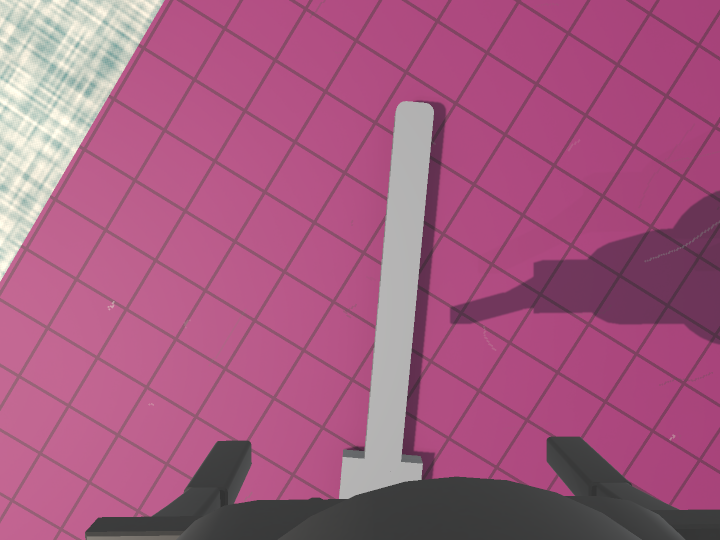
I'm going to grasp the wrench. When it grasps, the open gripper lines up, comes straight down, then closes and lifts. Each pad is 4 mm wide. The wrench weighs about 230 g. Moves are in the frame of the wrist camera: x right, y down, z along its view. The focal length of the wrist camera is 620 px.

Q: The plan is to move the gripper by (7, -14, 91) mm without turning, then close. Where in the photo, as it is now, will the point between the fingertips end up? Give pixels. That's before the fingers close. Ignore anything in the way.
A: (401, 349)

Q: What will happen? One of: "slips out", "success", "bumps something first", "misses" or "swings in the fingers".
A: misses

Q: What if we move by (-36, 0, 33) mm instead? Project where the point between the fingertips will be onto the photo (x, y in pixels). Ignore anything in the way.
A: (276, 420)
